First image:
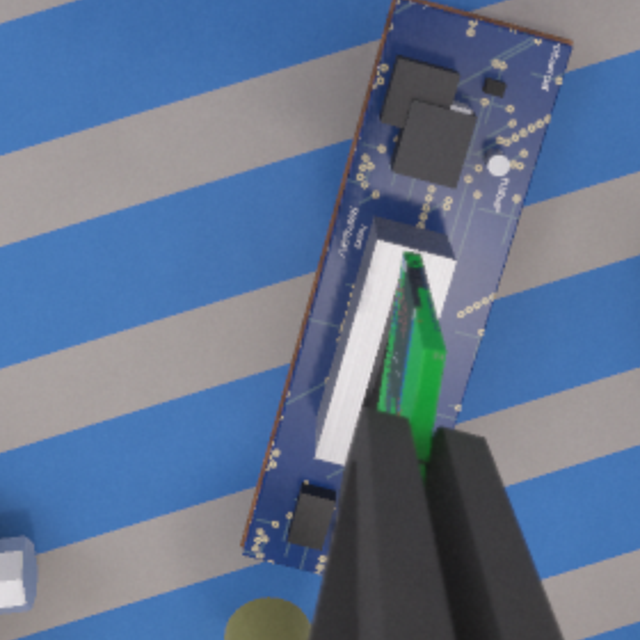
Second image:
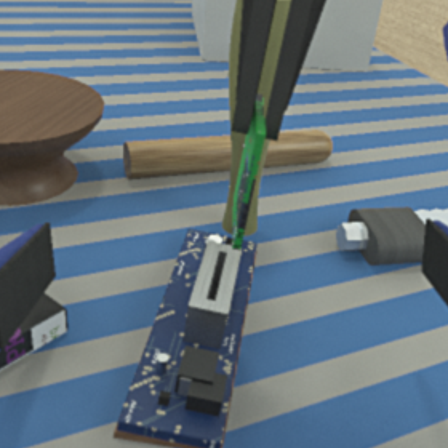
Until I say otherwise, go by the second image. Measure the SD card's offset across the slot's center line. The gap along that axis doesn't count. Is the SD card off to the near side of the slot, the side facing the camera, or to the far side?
near
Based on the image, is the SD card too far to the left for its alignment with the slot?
No
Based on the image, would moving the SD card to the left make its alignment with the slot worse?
No
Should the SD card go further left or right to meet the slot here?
left
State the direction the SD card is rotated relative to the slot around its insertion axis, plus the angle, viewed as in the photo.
counterclockwise, 7°
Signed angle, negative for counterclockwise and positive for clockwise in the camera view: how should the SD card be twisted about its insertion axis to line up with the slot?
7°
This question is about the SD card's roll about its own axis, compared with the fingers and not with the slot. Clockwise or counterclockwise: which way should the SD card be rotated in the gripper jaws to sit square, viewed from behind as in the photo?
Clockwise
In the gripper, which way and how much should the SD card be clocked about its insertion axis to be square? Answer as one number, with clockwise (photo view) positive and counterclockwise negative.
7°
